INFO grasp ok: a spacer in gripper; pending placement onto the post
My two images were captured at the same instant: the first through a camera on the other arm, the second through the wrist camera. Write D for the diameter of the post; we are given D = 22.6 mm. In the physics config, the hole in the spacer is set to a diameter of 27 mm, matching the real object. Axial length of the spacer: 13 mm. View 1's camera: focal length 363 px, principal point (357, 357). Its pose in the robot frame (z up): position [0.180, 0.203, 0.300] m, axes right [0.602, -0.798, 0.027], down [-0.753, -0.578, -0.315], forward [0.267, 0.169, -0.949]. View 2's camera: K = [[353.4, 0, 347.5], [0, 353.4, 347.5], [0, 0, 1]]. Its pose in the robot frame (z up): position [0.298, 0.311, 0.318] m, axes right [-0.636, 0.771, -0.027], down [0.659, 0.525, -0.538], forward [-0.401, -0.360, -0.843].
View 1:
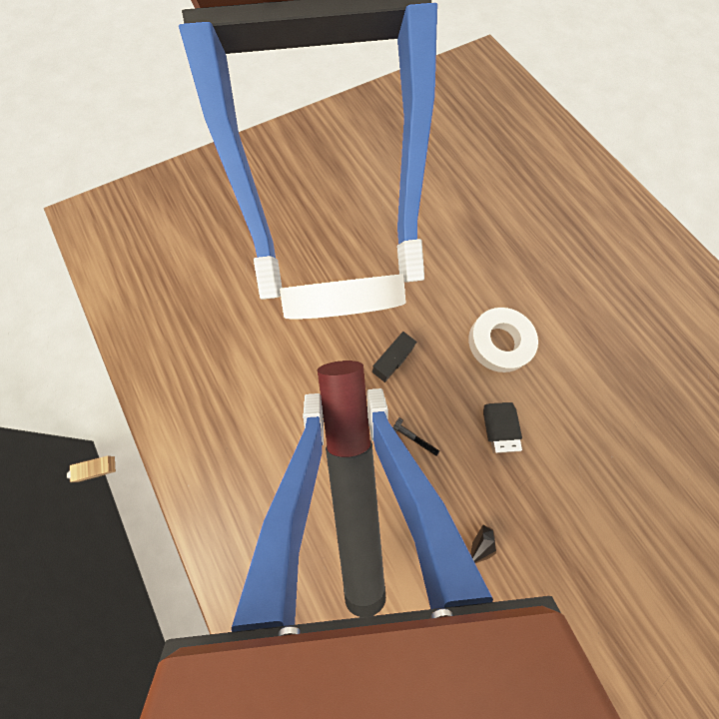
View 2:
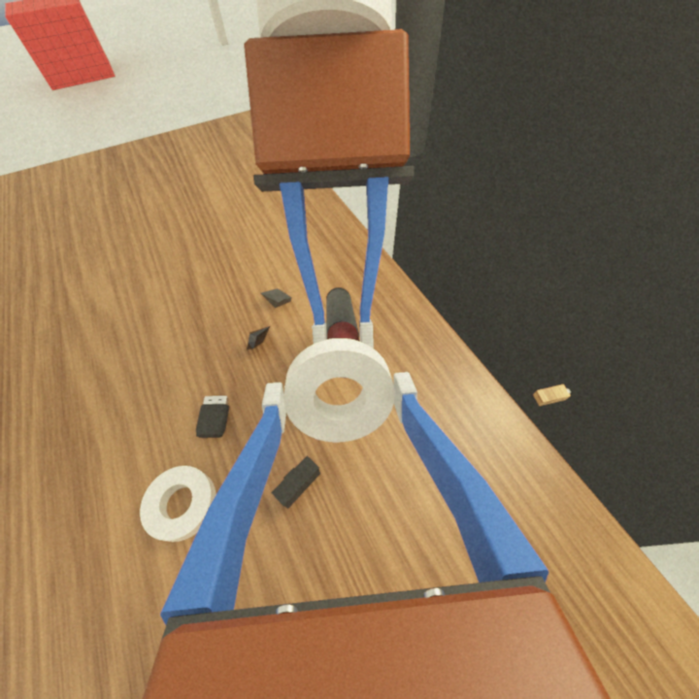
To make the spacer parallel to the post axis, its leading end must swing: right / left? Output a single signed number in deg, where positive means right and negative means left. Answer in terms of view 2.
1
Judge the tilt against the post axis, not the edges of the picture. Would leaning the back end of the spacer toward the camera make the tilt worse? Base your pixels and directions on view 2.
No
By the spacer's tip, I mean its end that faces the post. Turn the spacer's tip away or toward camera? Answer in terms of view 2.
away
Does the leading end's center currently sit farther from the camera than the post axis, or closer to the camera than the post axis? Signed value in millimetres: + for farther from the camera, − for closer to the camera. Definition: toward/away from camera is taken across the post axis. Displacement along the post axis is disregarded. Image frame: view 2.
0.7
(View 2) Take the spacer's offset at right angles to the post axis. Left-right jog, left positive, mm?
-5.1 mm
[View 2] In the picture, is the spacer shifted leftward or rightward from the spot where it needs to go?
It's shifted leftward.
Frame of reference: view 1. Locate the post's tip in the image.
(340, 367)
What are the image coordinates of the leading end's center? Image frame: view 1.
(345, 309)
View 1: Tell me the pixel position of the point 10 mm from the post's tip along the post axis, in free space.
(338, 347)
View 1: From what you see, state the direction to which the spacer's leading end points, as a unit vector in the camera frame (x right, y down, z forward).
[0.11, 0.97, 0.21]
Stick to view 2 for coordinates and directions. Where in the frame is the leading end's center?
(338, 385)
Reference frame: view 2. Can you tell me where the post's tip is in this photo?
(345, 361)
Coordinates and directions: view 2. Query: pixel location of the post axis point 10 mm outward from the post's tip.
(346, 368)
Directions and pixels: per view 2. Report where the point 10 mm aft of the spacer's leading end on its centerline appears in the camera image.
(339, 395)
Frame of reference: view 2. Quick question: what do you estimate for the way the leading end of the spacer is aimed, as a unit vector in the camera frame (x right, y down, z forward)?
[-0.08, -0.46, 0.89]
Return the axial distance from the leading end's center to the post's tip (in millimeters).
27.6 mm
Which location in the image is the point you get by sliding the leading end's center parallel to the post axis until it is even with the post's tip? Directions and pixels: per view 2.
(337, 363)
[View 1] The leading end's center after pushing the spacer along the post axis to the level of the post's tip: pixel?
(350, 365)
